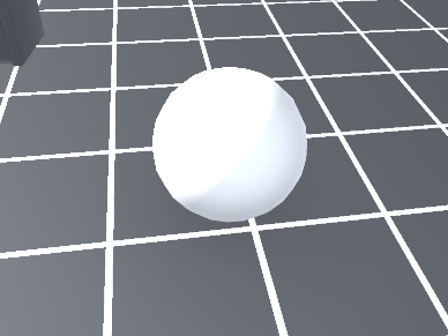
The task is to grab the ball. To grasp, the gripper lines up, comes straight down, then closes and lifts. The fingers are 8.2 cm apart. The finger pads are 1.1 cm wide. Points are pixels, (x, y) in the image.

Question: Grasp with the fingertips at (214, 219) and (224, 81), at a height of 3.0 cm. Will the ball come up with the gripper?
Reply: Yes
